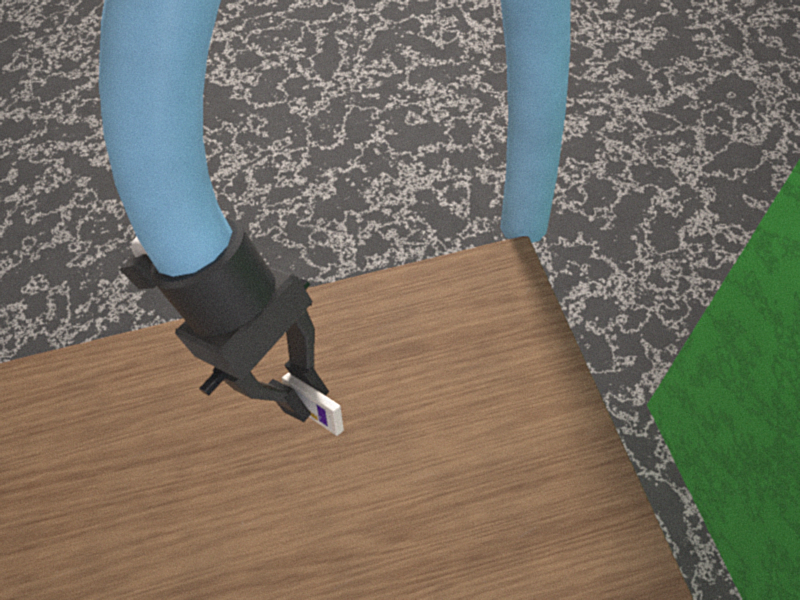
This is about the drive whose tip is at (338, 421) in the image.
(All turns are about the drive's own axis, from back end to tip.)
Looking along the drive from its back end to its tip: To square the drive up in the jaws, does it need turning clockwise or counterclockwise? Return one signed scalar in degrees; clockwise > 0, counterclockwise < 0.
+15

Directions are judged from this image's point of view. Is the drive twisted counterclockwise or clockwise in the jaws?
clockwise

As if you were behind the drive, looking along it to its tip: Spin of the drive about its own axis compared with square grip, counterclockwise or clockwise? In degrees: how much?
15° counterclockwise

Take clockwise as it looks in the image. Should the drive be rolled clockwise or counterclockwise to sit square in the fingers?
counterclockwise
